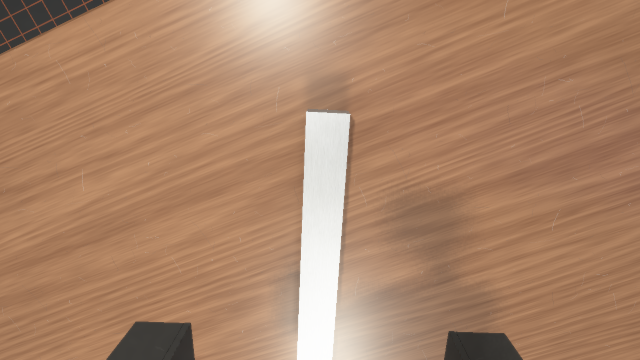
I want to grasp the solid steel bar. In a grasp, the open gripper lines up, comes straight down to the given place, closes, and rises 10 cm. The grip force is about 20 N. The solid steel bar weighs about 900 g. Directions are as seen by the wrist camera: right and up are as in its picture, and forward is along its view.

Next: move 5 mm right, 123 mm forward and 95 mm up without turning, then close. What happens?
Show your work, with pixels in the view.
Open fingertips: [272, 109] and [382, 111]
Their height above the table: 11 mm
Way in: clear.
The fingers overlap it by 10 mm from their tips.
Width at the pads: 27 mm
Once gripped, the pads press on it head-on.
Weight: about 900 g
Center of mass: [320, 247], 97 mm horizontally from the middle of where it's gripped
That's more twist than the pads can resist.
Answer: It swings in the fingers, since they grip too far from its center of mass.

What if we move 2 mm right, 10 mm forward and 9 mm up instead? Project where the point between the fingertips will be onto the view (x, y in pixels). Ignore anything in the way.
[325, 308]

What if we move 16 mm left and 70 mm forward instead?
[286, 280]

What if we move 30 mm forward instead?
[318, 312]

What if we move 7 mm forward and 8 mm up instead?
[318, 316]

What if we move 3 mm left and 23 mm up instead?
[308, 271]
